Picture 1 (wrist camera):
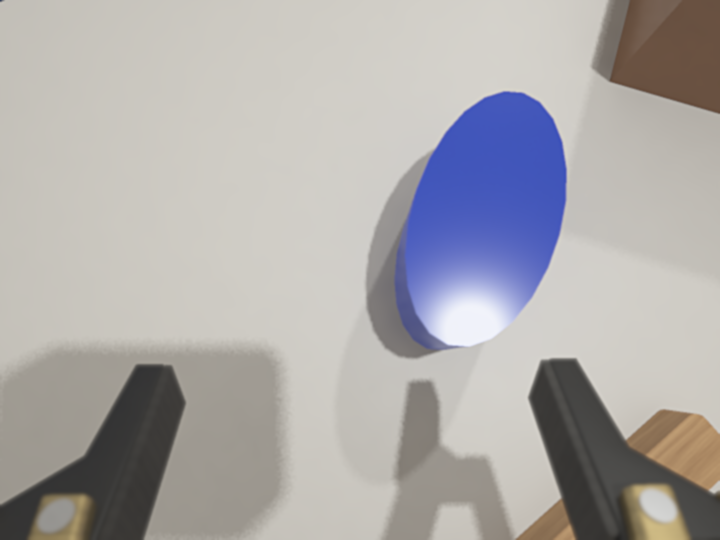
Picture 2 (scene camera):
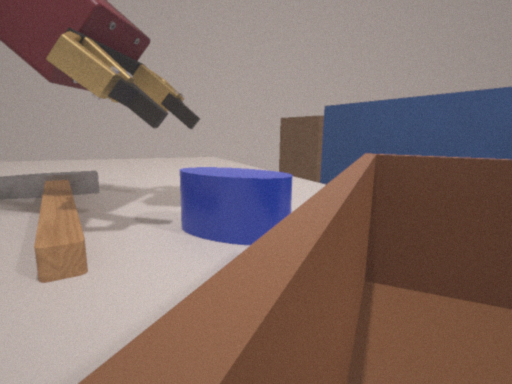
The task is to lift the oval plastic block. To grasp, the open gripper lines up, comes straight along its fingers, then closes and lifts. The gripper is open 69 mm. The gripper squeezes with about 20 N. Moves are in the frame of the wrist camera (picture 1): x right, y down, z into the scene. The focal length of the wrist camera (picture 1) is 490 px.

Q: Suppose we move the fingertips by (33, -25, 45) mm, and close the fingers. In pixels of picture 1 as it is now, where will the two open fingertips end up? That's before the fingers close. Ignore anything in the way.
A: (354, 260) and (593, 257)

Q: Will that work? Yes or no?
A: Yes
